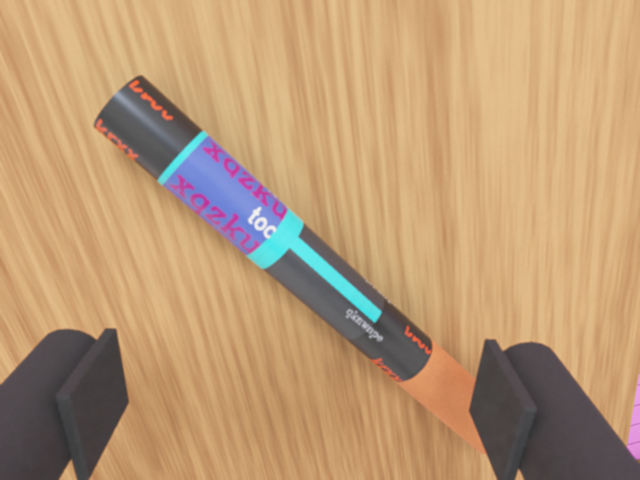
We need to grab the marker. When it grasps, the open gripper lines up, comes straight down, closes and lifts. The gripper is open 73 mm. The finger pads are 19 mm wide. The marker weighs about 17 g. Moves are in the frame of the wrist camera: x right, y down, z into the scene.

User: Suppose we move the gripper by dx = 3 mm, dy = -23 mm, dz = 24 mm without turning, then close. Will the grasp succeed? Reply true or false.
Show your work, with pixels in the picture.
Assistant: Open fingertips: (175, 250) and (454, 259)
Their height above the table: 6 mm
Way in: clear.
The fingers overlap it by 10 mm from their tips.
Width at the pads: 39 mm
Once gripped, the pads press on it head-on.
Weight: about 17 g
Center of mass: (338, 294), 16 mm horizontally from the middle of where it's gripped
The pads can hold that.
Answer: true

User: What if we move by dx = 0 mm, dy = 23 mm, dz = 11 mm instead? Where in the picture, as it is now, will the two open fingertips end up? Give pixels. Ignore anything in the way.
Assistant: (145, 449) and (458, 456)

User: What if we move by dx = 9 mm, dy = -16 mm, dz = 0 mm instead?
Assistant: (165, 290) and (516, 301)

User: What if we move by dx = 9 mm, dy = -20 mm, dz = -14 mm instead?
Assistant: (143, 271) and (555, 284)
